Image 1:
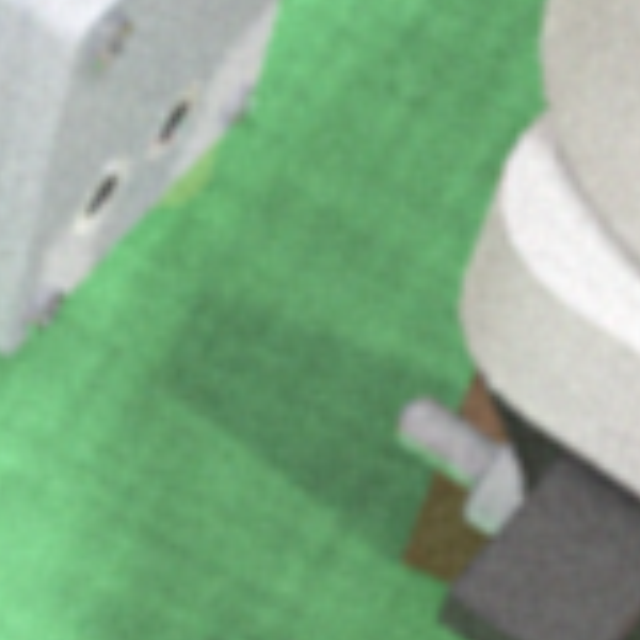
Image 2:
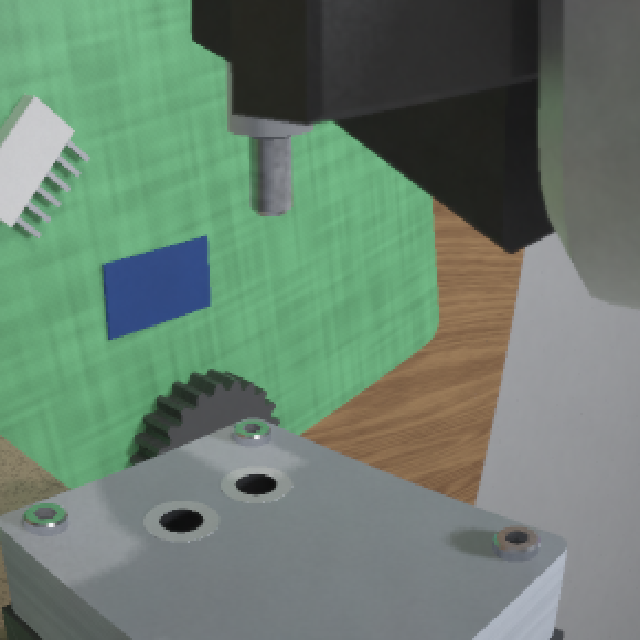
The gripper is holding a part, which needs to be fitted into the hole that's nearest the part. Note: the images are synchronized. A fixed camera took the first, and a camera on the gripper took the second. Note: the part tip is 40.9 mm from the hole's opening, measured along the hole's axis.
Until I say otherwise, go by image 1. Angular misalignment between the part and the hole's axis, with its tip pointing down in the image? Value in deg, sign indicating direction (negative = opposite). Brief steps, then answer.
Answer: Tip at (407, 413)
10 mm back along its center line: (487, 467)
If it were straight, that would be at (487, 467)
The difference has a component of 0.0 px down in the image
At about 9.66 px/mm, that's 0.0 / 9.66 = 0.0 mm
Its rear end leans asin(0.0 / 10) = 0° that way
Answer: 0
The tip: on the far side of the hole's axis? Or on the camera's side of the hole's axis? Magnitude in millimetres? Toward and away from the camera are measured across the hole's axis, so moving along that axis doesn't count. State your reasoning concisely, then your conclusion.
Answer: Image 1: tip at (407, 413), hole at (101, 195)
Image 2: tip at (271, 212), hole at (256, 484)
Let g be the gap along the axis, d the offset away from image 1's camera, and s the offset downward in image 1
s ≈ 0.9 mm
In image 1 it looks 39.0 mm out along the axis: 0.97 g + 0.25 d = 39.0
In image 2 it looks 2.5 mm across the axis (right is positive): -0.98 d + 0.2 s = 2.5
Solving: g = 40.8 mm, d = -2.4 mm
Answer: 2.4 mm to the camera's side
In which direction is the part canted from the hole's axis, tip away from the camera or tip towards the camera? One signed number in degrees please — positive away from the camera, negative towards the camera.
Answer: 0
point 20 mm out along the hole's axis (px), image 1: (252, 298)
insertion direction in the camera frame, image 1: [-0.78, -0.53, 0.33]
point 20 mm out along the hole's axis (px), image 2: (253, 361)
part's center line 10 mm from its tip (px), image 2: (270, 137)
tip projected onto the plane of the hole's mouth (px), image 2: (274, 482)
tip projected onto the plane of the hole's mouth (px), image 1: (92, 199)
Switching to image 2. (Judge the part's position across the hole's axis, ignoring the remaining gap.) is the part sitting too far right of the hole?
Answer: yes
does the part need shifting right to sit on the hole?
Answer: no
